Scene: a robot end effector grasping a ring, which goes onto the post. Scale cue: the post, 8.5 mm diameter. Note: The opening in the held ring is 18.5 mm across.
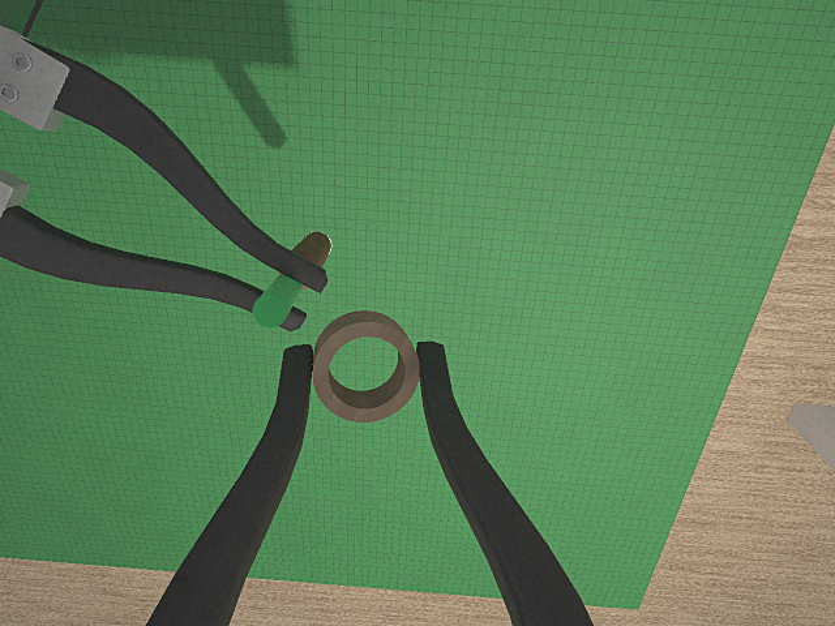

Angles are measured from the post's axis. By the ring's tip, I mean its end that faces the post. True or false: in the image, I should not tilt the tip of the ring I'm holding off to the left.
True

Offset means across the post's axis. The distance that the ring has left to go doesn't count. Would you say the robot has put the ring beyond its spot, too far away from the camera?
Yes

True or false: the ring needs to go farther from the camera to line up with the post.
False
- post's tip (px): (269, 311)
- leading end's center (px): (363, 357)
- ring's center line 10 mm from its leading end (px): (366, 371)
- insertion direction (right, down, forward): [-0.11, -0.25, 0.96]
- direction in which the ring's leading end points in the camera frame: [-0.19, -0.25, 0.95]
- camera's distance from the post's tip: 13.3 cm
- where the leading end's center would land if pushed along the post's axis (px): (363, 356)
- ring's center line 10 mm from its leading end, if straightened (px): (363, 371)
